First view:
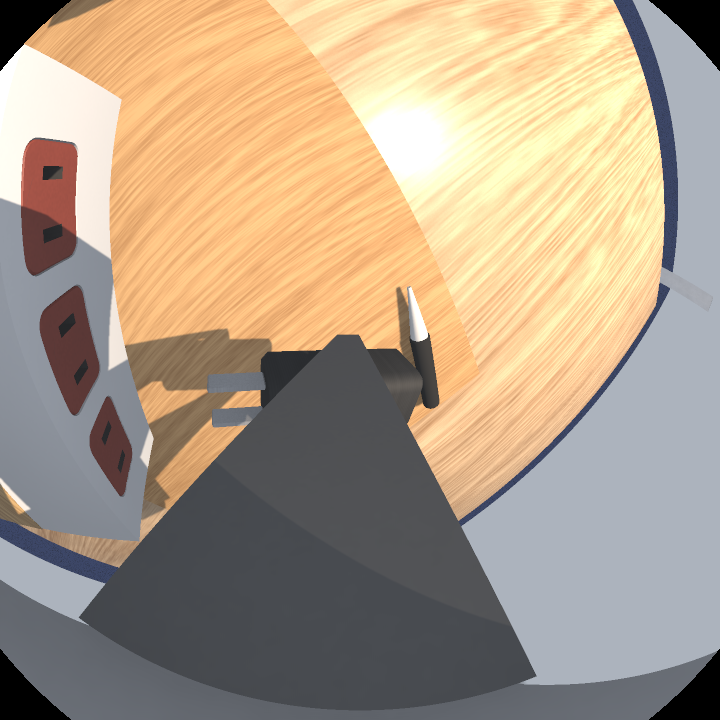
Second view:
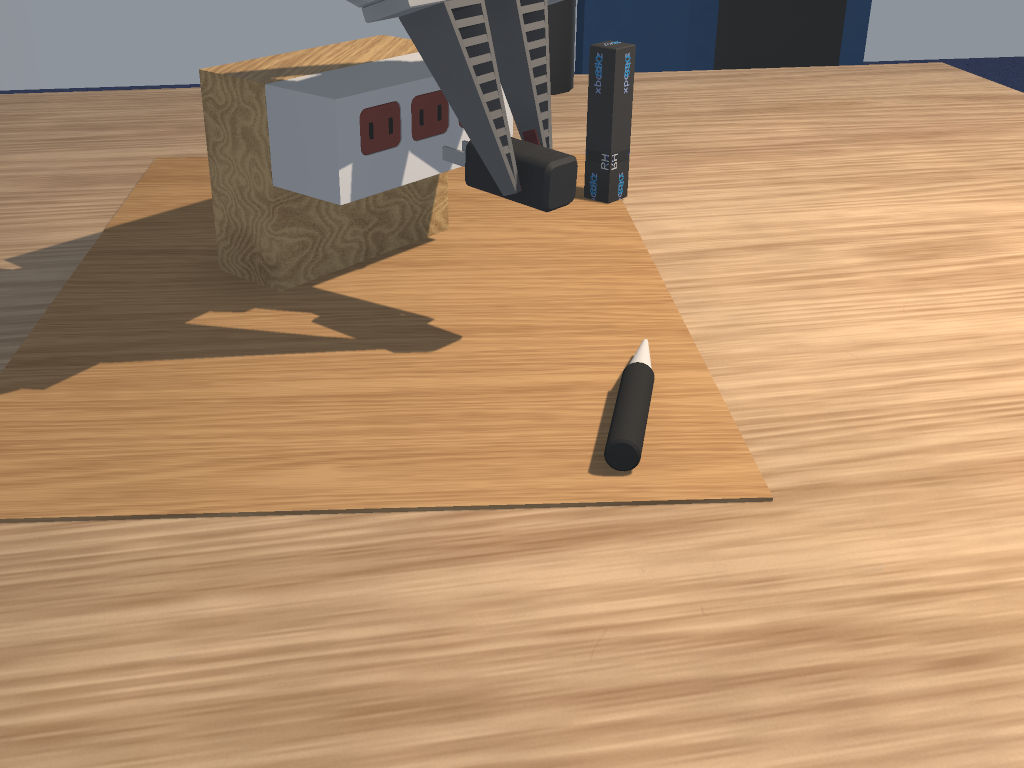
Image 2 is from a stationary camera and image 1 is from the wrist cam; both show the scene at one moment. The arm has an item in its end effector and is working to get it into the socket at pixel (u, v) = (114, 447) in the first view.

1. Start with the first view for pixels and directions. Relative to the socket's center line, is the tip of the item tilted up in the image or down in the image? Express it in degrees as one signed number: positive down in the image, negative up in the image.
1
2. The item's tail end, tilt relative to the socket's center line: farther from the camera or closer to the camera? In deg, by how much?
Farther, 3°
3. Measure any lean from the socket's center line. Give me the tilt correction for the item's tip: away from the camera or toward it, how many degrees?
Away from the camera, 3°
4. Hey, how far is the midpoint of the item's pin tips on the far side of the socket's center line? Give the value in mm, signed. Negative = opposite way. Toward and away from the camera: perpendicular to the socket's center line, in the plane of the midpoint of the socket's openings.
-3.5
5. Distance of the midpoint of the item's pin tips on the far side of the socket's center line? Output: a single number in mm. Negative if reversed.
-3.5
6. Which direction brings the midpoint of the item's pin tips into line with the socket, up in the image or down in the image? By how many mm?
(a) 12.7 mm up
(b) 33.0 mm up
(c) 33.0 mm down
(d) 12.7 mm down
d
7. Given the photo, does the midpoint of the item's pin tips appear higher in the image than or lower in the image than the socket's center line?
Higher
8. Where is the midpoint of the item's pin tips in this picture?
(209, 401)
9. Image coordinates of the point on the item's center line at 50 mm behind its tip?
(369, 389)
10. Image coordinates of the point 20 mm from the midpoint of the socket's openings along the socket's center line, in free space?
(171, 447)
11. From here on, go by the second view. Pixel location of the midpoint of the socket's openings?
(381, 128)
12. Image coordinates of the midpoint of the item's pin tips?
(452, 149)
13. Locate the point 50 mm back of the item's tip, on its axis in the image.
(538, 177)
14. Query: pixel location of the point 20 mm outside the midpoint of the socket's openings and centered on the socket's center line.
(413, 135)
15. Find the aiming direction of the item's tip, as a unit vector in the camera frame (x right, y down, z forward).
[-0.76, -0.34, 0.55]
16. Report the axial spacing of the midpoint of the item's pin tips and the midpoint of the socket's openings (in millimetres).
33.4 mm
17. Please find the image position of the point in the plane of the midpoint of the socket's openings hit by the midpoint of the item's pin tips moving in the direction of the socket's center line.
(398, 137)
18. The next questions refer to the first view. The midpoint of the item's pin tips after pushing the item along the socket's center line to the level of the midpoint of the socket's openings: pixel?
(106, 404)
